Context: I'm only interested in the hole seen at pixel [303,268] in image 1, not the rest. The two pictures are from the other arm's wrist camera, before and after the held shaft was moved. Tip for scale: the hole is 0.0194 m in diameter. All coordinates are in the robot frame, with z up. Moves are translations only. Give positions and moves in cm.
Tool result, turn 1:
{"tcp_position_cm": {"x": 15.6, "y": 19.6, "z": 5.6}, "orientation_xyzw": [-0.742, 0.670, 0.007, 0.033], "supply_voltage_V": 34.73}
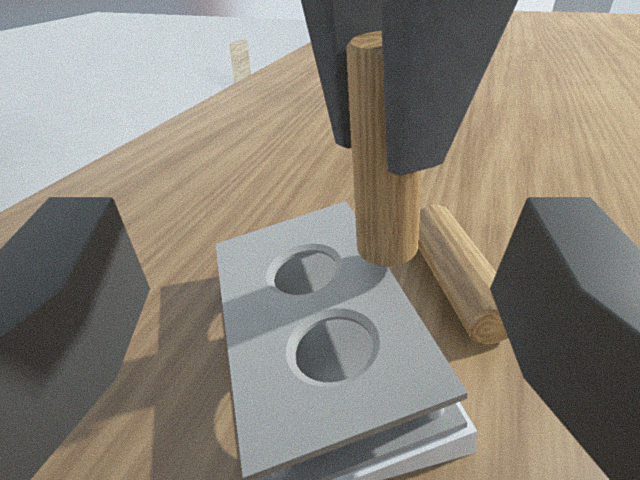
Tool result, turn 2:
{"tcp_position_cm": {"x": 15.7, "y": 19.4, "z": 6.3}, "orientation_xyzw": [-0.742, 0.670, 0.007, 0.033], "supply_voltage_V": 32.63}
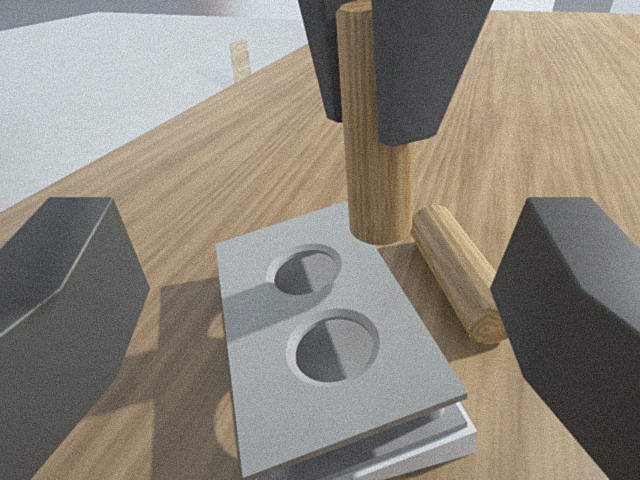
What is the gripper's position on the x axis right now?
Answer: 15.7
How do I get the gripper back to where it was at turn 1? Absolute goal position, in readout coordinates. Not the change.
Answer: {"x": 15.6, "y": 19.6, "z": 5.6}
